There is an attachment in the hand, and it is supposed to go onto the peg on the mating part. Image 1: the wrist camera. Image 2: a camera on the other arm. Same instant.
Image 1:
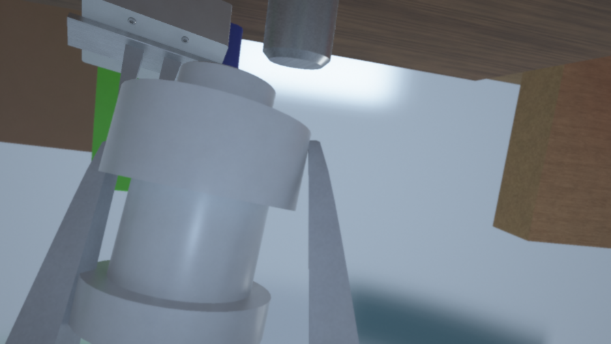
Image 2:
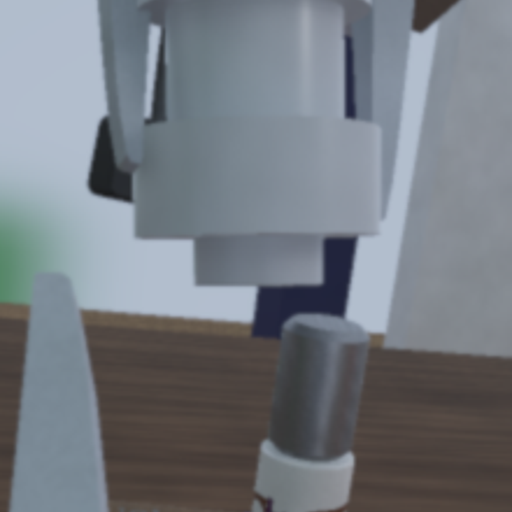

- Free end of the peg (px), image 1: (295, 63)
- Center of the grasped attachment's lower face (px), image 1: (229, 82)
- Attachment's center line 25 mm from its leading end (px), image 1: (209, 166)
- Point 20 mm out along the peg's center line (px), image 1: (286, 133)
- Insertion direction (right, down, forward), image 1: [0.13, -0.98, -0.11]
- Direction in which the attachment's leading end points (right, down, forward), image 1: [0.20, -0.97, 0.11]
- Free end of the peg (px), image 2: (328, 322)
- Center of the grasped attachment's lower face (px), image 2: (258, 285)
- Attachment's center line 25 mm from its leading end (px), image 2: (256, 167)
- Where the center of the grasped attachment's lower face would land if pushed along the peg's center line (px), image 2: (253, 319)
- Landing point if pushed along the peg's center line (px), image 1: (232, 55)

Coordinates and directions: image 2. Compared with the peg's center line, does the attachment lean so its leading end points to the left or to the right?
Right

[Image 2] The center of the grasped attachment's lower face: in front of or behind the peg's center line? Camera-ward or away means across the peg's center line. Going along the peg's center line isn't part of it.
In front

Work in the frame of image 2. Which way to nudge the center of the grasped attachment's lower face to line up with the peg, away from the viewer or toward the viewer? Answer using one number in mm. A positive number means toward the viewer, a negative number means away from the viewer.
-8.3

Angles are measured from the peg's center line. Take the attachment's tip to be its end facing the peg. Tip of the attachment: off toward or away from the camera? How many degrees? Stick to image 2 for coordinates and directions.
Toward, 9°

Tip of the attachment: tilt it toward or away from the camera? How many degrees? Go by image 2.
Away, 9°
